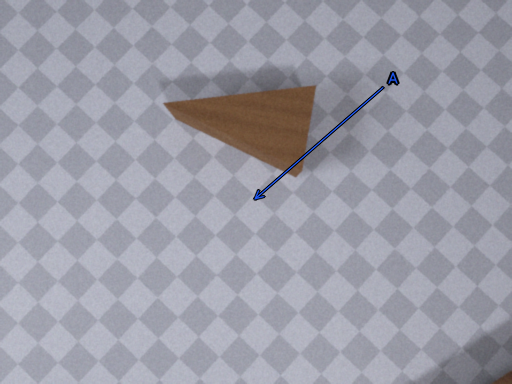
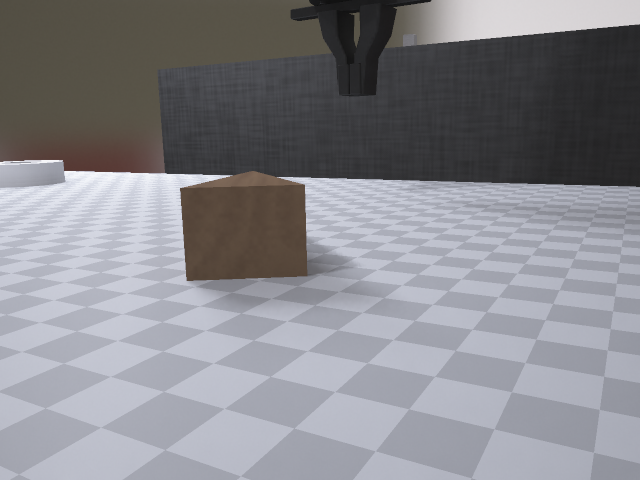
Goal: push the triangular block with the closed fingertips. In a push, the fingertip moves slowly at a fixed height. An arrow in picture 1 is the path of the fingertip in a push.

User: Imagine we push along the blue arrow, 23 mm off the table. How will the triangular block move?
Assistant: It slides, and turns clockwise by about 35° (seen from above).

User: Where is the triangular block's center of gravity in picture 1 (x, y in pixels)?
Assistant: (259, 126)
